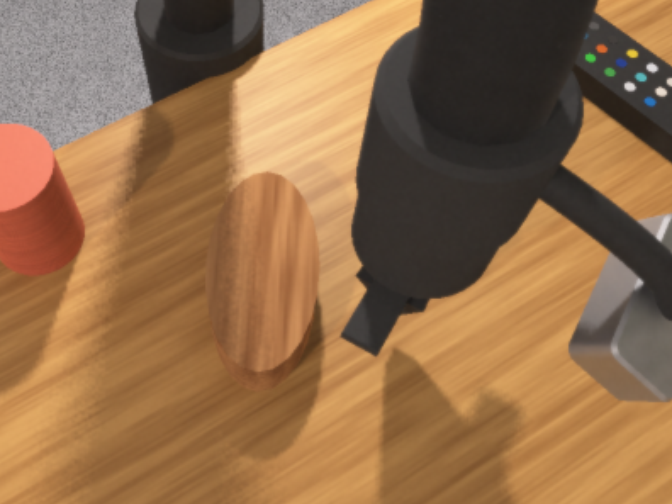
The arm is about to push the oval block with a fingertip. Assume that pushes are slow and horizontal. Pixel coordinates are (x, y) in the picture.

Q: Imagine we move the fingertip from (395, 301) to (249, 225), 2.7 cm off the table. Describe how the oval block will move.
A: It slides, and turns counterclockwise by about 40° (seen from above).

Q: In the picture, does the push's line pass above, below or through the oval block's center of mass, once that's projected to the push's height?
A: Above it

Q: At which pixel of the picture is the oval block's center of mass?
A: (262, 278)

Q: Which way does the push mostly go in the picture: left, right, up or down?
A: left
